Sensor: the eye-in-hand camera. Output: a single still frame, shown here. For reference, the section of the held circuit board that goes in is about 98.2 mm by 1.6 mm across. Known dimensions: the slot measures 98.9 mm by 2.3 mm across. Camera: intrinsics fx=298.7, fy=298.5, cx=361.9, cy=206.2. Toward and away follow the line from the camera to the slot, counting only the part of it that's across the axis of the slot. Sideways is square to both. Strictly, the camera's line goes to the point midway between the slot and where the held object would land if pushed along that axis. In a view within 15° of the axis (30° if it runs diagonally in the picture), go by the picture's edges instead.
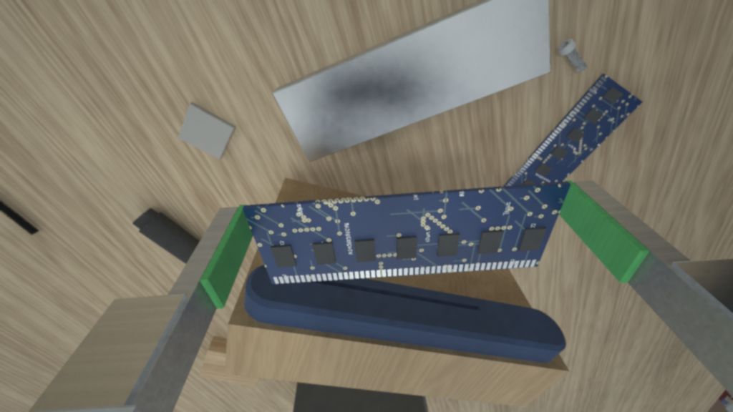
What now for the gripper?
Swing the held circuit board's tail end 17° right and 11° away from the camera, pivoting on its leading end. Move the held circuit board 4.7 mm left and 9.9 mm away from the camera. Then push it straight in.
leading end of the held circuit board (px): x=403, y=274
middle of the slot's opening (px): x=381, y=291
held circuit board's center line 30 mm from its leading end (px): x=403, y=210
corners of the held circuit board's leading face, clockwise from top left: x=279, y=280, x=528, y=264, x=530, y=267, x=279, y=284
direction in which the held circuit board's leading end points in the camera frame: [0.07, 0.80, 0.60]
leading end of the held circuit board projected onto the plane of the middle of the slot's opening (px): x=383, y=312
